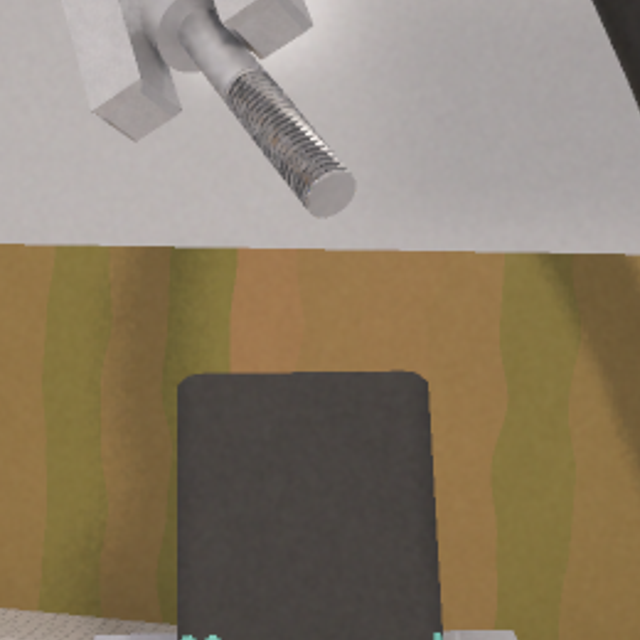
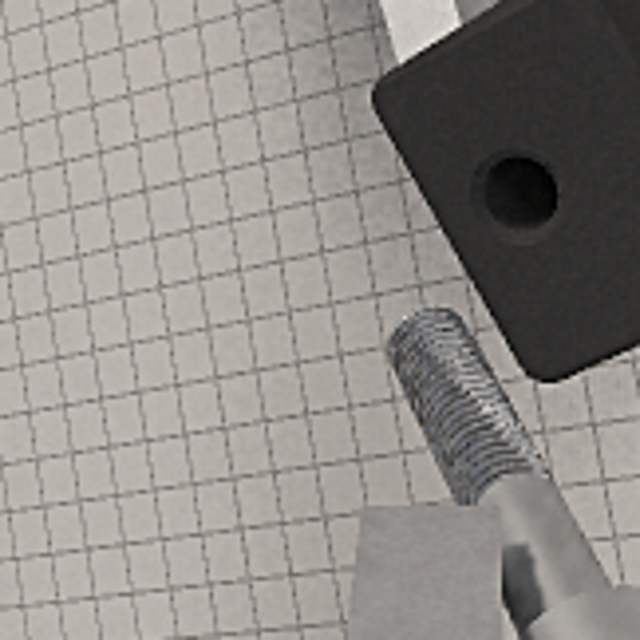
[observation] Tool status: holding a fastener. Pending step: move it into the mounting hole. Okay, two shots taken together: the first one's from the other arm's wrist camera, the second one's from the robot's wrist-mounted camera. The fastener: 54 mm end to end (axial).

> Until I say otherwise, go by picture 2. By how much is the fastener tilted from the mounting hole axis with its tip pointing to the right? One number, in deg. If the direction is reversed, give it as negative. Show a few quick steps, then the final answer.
Tip at (427, 341)
30 mm back along its center line: (527, 535)
If it were straight, that would be at (298, 480)
The difference has a component of 206.9 px to the right
At about 12.43 px/mm, that's 206.9 / 12.43 = 16.6 mm
Its back end leans asin(16.6 / 30) = 34° that way, so its tip points to the left
=> -34

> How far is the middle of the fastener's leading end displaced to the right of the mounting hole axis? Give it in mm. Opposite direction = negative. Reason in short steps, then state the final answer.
Tip at (427, 341), mounting hole at (517, 197)
Gap along the axis ≈ 30.9 mm
Pushed straight in, it lands at (521, 239)
Its miss has a component of 4.7 px to the right
Scale that way ≈ 9.03 px/mm
Offset = 4.7 / 9.03 = 0.5 mm
=> 0.5

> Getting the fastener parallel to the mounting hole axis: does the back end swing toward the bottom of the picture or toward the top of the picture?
up

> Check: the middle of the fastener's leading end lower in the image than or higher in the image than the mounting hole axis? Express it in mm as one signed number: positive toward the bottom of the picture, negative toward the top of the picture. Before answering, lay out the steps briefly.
Tip at (427, 341), mounting hole at (517, 197)
Gap along the axis ≈ 30.9 mm
Pushed straight in, it lands at (521, 239)
Its miss has a component of 41.3 px toward the bottom of the picture
Scale that way ≈ 8.91 px/mm
Offset = 41.3 / 8.91 = 4.6 mm
=> 4.6
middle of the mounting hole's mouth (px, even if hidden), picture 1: (328, 408)
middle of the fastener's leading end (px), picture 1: (332, 195)
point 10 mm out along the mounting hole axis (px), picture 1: (325, 332)
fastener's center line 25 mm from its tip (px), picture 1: (255, 99)
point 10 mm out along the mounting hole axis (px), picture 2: (489, 225)
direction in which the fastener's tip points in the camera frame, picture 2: [-0.27, -0.39, 0.88]
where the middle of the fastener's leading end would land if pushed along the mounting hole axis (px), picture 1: (340, 415)
